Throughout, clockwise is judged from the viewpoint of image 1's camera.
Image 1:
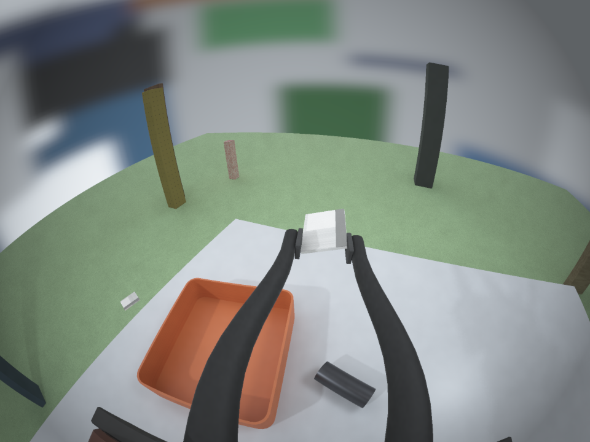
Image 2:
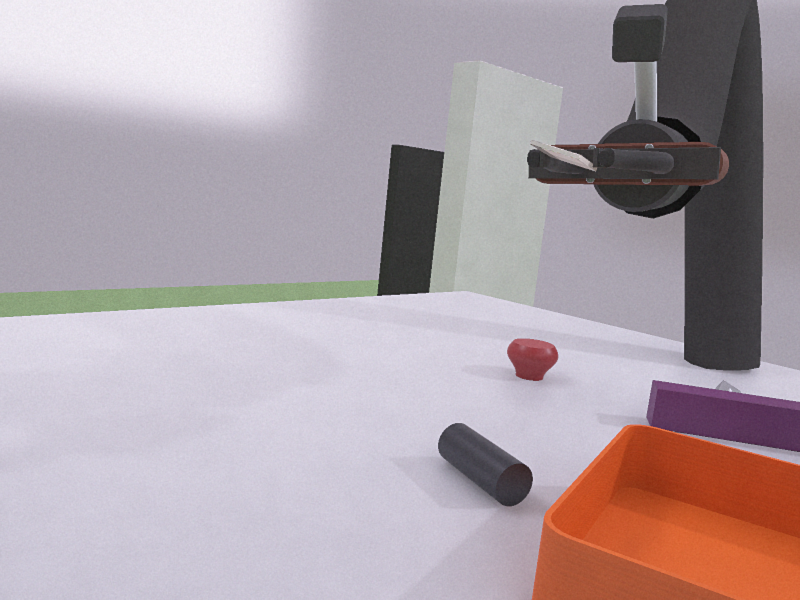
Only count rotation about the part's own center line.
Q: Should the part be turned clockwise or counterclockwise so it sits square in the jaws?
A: Clockwise
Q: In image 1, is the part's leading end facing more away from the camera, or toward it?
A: Away
